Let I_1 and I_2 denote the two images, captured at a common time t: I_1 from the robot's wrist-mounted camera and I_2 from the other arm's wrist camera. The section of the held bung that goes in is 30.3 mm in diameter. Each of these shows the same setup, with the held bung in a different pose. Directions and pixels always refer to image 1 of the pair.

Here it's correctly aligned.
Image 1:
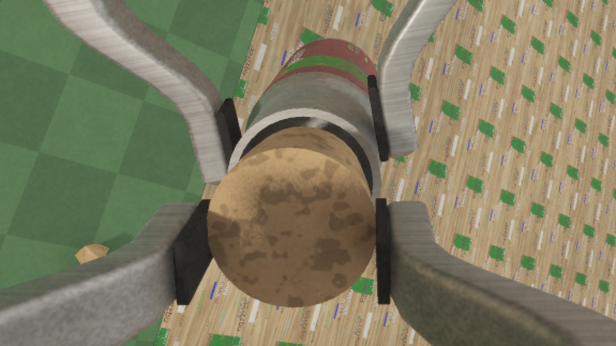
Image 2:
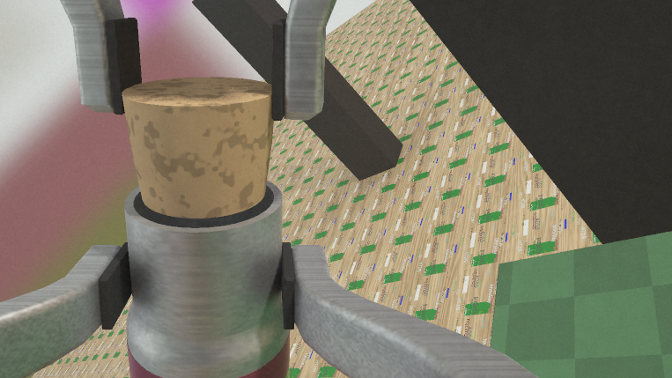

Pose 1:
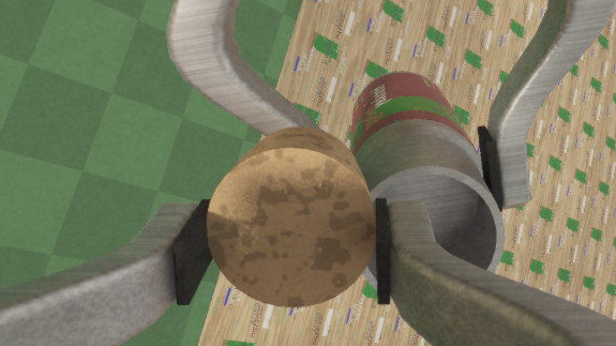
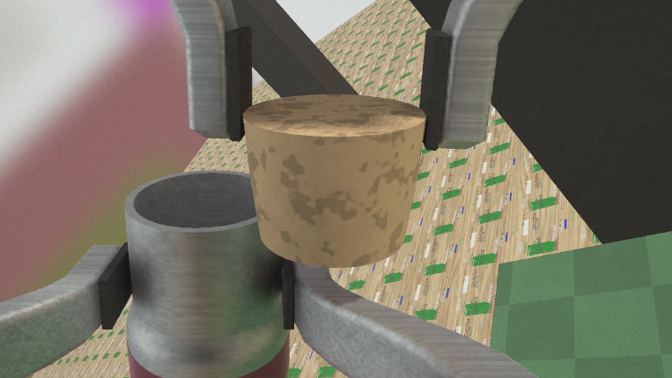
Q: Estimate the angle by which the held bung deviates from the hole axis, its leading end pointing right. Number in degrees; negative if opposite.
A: -1.3
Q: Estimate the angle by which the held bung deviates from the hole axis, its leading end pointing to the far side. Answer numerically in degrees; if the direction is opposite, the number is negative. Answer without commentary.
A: 0.0
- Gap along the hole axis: 0.5 mm

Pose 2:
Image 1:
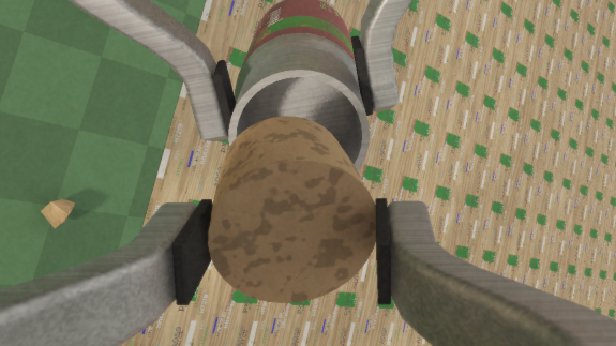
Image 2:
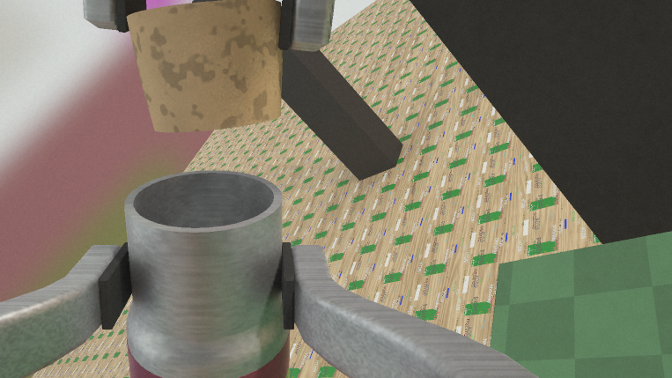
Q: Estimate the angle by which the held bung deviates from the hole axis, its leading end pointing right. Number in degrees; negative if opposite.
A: -7.5
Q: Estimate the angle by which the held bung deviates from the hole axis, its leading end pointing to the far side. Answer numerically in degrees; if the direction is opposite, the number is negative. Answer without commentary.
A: -6.1
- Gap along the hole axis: 17.3 mm
